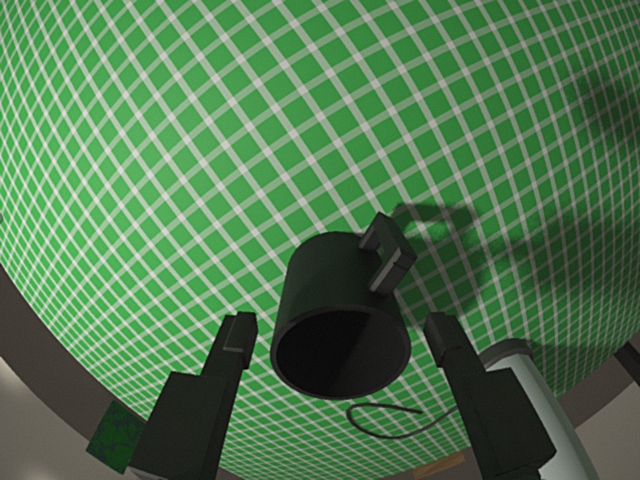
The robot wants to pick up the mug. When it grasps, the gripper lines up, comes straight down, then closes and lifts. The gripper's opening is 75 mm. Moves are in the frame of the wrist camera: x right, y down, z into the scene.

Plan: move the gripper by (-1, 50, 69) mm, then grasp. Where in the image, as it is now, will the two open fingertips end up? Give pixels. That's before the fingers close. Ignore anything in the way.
(279, 362) and (385, 362)

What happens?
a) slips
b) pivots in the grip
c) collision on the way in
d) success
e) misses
a

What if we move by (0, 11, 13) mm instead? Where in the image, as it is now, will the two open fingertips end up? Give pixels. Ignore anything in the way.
(264, 335) and (414, 335)

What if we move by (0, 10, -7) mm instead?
(255, 348) and (428, 347)

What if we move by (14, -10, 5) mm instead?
(290, 299) and (448, 298)

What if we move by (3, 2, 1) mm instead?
(265, 327) and (430, 326)
